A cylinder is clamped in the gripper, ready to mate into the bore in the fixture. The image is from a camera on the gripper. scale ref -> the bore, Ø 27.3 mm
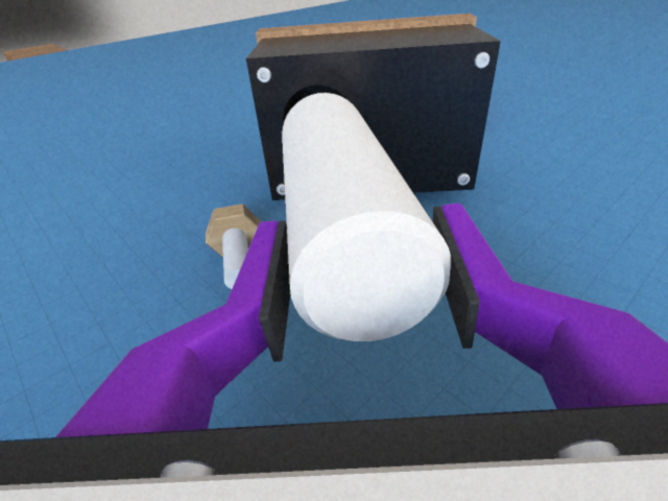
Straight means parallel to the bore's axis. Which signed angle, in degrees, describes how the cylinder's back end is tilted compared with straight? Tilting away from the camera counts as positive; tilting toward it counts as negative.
-4°
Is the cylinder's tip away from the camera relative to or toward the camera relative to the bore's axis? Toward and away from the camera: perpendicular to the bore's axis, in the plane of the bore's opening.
Toward
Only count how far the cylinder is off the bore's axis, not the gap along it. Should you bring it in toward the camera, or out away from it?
Out away from it
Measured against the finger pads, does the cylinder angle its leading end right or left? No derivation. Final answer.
Left
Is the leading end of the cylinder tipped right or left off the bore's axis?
Left
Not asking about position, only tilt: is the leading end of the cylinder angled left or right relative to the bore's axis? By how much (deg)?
7° left
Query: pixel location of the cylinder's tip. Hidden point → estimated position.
(323, 134)
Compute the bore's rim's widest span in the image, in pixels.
73
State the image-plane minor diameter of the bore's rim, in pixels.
70
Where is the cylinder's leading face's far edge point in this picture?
(320, 167)
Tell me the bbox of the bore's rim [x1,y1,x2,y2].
[282, 85, 354, 156]
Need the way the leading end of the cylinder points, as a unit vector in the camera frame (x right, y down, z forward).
[-0.13, -0.56, 0.82]
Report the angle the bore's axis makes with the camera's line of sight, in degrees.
20
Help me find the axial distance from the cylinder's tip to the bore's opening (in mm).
21.7
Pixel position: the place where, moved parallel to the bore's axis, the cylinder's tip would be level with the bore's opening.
(324, 112)
